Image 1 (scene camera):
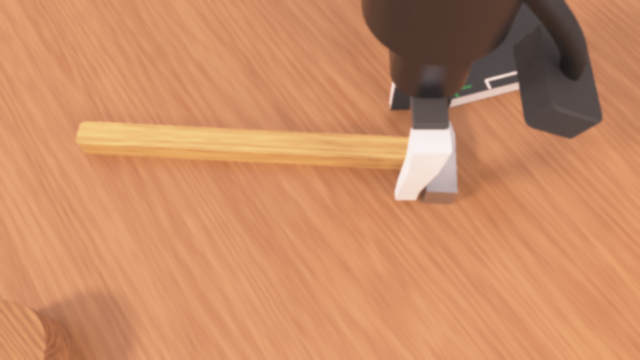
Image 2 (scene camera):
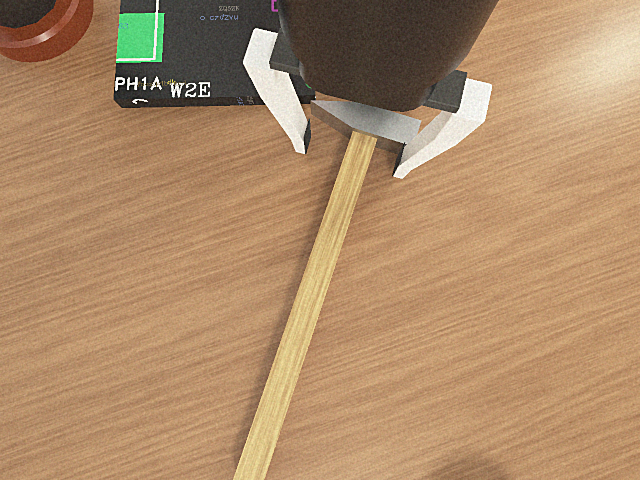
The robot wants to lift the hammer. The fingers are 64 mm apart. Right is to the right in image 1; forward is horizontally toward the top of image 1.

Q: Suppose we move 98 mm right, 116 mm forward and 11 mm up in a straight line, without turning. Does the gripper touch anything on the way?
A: Yes.
